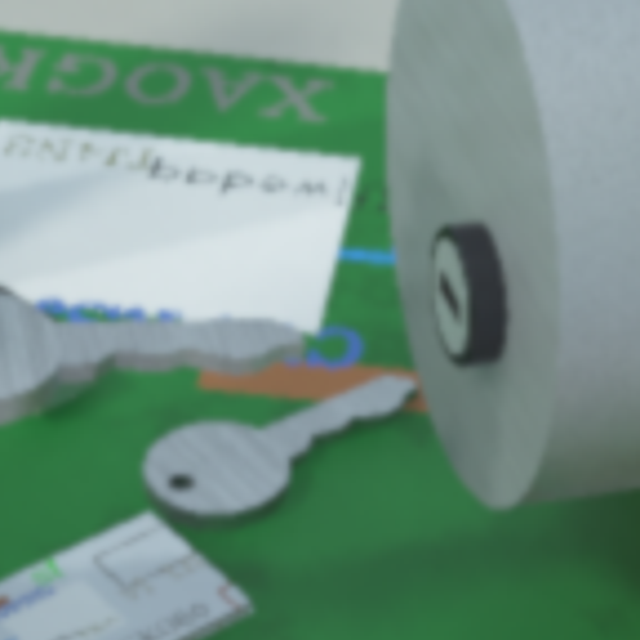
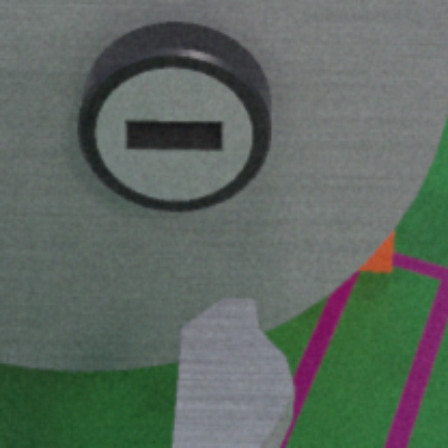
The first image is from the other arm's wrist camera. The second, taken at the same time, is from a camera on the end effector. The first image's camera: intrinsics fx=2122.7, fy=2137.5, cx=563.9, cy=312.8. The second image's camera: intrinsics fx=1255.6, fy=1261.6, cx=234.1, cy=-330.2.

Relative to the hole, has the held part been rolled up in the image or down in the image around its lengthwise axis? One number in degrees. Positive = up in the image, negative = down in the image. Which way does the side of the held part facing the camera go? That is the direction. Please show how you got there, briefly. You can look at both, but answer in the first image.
Across its tip, its midline runs from (300, 353) to (302, 336)
Matched to the hole, that would run from (300, 353) to (302, 336)
So it's rolled about 0°
=> 0

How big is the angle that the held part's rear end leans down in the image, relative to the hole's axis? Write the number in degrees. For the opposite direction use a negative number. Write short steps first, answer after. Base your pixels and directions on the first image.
Tip at (301, 344)
30 mm back along its center line: (35, 353)
If it were straight, that would be at (34, 376)
The difference has a component of 23.0 px up in the image
At about 9.16 px/mm, that's 23.0 / 9.16 = 2.5 mm
Its rear end leans asin(2.5 / 30) = 5° that way, so its tip points down in the image
=> -5

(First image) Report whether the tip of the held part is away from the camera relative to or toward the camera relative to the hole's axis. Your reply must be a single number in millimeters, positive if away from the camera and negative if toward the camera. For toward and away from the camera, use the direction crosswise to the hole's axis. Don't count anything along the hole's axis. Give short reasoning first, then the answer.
The first image: tip at (301, 344), hole at (450, 296)
The second image: tip at (238, 313), hole at (174, 135)
Let g be the gap along the axis, d the offset away from the first image's camera, and s the offset downward in the first image
s ≈ 3.6 mm
In the first image it looks 17.6 mm out along the axis: 0.96 g + 0.27 d = 17.6
In the second image it looks 6.0 mm across the axis (right is positive): -0.75 d + 0.66 s = 6.0
Solving: g = 19.7 mm, d = -4.8 mm
=> -4.8

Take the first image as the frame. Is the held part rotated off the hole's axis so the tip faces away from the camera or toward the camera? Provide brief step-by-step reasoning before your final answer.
If it were straight, the held part would be seen about 78° from end-on
It's seen about 75° from end-on
Its rear end leans 78 - 75 = 3° toward the camera, so its tip points away from the camera
=> Away

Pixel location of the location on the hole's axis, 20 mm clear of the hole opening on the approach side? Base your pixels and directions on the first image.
(286, 315)

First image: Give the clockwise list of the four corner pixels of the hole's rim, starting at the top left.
(440, 266), (461, 306), (459, 327), (439, 287)

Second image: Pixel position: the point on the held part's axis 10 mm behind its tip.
(235, 420)

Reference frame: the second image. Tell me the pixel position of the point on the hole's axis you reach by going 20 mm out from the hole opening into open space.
(157, 314)

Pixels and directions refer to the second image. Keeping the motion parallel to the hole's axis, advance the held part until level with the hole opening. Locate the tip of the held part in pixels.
(241, 137)

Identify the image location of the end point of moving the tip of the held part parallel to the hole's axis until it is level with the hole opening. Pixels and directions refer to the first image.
(464, 325)

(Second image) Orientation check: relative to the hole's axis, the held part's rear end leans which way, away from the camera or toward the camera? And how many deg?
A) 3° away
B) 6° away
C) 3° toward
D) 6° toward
D
